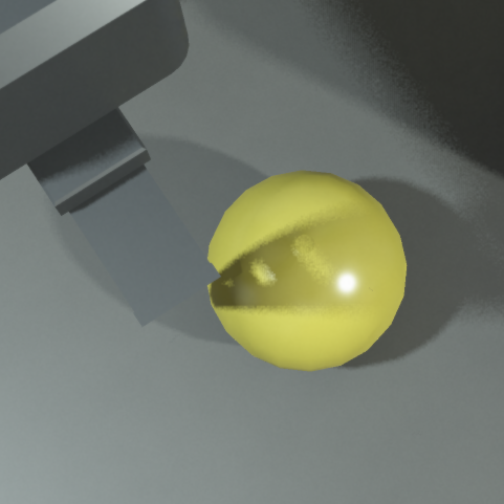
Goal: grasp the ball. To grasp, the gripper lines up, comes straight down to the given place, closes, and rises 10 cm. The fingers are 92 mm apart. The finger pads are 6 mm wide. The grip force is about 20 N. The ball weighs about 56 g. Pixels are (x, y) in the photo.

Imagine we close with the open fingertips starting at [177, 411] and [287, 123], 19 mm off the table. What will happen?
It slips out as the fingers close.
